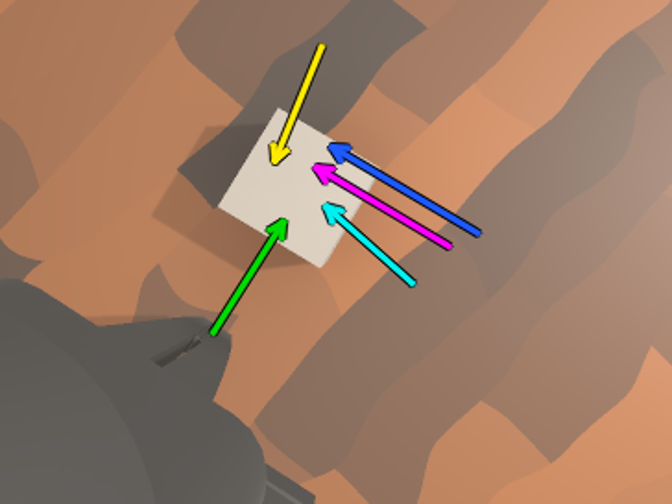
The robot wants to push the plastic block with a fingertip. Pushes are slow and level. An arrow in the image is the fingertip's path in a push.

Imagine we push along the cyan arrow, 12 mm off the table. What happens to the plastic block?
It slides along with almost no turn.
